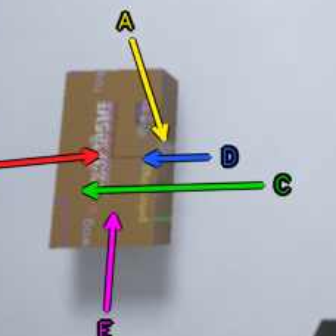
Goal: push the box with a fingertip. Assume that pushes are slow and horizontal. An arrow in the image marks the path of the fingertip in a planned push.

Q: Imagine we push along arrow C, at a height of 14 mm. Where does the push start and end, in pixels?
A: From (261, 185) to (84, 190)

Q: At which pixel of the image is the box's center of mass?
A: (118, 158)

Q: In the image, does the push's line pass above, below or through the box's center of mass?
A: Below it

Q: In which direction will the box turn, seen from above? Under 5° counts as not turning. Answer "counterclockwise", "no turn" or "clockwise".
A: clockwise
